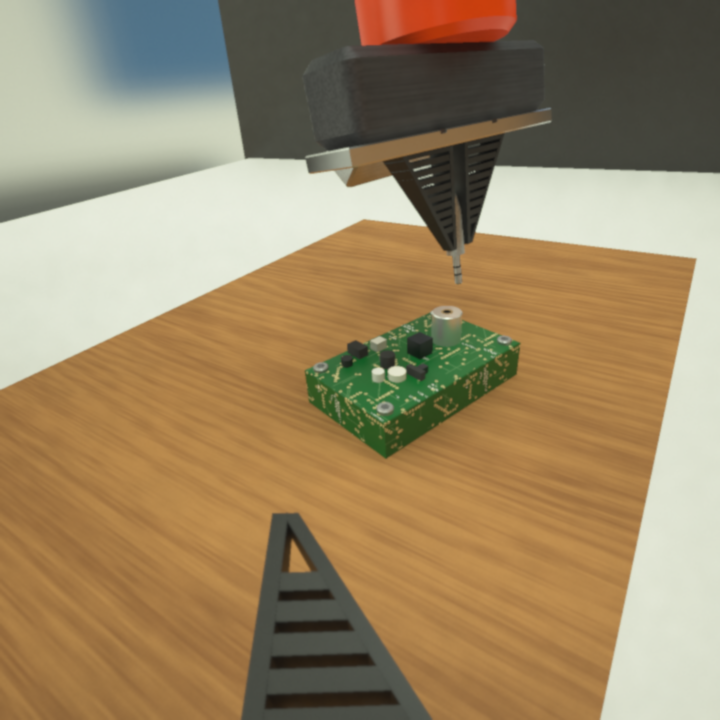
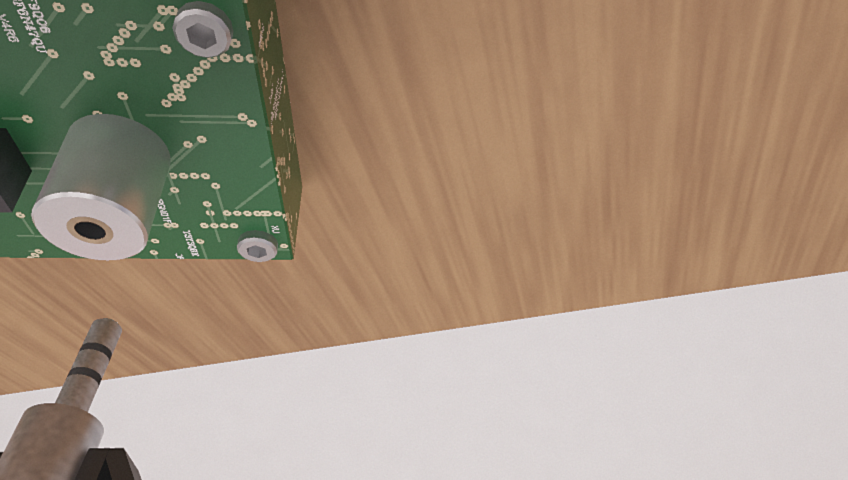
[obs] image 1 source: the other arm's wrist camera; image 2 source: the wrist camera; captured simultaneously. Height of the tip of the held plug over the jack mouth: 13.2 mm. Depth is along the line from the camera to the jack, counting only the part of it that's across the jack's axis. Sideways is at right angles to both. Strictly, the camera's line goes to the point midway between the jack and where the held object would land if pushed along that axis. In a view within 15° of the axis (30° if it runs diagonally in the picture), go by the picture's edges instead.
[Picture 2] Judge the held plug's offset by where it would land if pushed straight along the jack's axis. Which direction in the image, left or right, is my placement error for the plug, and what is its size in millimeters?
Right, 5.6 mm
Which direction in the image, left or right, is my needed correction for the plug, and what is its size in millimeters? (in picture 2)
Left, 5.6 mm
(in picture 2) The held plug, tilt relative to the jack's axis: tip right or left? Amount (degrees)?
5° right
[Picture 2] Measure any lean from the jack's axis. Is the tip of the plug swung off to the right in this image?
Yes.
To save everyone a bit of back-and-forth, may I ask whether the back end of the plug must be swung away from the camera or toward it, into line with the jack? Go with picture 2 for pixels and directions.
Away
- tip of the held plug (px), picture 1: [458, 283]
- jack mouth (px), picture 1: [447, 311]
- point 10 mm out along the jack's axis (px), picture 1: [447, 292]
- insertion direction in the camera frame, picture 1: [0.06, 0.85, 0.52]
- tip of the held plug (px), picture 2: [108, 324]
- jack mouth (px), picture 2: [90, 230]
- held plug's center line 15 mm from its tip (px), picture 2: [60, 433]
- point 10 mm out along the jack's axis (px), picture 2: [66, 293]
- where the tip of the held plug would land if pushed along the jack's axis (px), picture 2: [135, 239]
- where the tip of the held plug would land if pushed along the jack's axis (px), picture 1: [457, 309]
